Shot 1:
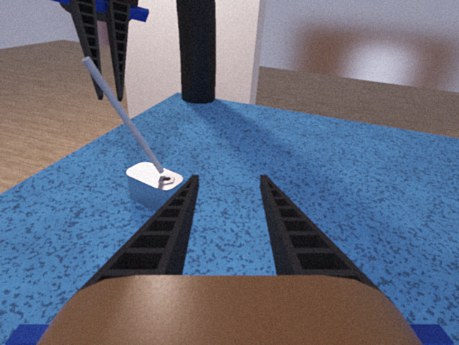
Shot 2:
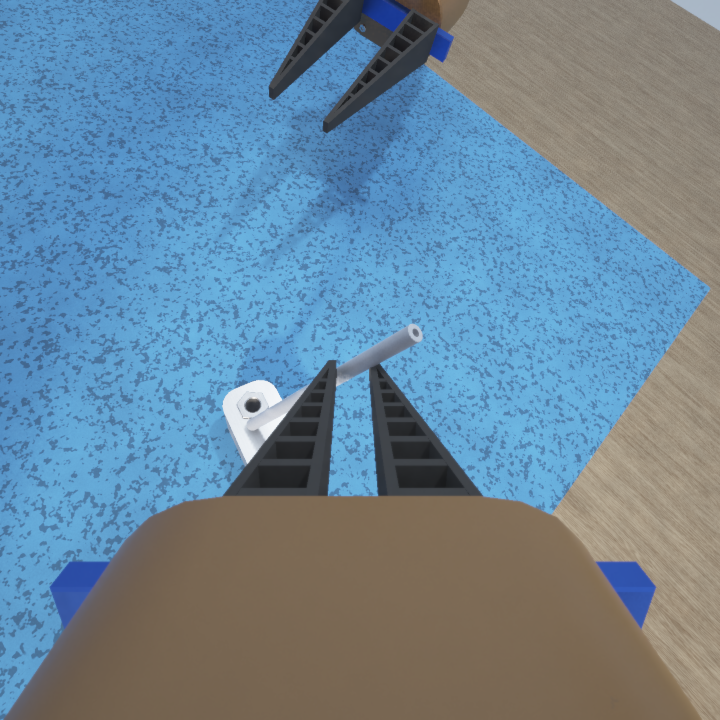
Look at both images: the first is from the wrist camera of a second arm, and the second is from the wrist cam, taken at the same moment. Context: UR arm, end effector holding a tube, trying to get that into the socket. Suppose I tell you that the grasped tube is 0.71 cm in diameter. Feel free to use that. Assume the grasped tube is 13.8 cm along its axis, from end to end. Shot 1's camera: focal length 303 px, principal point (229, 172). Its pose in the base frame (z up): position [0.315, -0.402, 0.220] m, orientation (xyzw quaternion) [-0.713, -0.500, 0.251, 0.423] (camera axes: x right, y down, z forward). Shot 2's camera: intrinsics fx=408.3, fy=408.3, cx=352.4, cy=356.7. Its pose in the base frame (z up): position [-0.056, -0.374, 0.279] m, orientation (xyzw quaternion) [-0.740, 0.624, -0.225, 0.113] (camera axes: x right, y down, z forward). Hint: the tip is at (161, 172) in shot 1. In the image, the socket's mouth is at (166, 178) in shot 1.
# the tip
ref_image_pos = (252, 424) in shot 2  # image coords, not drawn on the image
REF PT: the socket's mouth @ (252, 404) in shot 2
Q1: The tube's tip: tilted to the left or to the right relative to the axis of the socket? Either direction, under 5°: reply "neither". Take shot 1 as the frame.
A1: right
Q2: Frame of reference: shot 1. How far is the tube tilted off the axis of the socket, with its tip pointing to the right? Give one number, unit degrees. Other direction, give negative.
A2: 24
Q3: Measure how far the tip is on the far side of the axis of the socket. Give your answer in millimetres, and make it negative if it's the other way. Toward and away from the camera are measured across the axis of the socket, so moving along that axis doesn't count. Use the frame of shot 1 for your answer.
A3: 12.2
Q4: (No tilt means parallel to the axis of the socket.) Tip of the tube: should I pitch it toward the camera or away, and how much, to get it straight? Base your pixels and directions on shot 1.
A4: Toward, 7°
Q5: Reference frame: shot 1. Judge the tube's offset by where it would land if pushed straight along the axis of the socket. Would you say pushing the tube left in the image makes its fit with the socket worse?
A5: Yes
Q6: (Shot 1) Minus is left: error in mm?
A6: -4.8 mm
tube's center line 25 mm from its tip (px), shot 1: (150, 156)
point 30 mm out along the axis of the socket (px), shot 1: (165, 154)
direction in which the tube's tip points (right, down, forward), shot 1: [0.32, 0.69, 0.65]
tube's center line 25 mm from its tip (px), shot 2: (271, 414)
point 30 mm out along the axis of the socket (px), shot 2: (251, 385)
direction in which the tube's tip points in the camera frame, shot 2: [-0.59, 0.35, 0.72]
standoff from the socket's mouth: 1.7 mm
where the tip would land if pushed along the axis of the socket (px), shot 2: (252, 425)
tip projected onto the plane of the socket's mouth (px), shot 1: (161, 173)
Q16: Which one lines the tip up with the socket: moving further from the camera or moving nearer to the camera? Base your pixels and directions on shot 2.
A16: further
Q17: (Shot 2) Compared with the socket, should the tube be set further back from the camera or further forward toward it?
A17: Further back
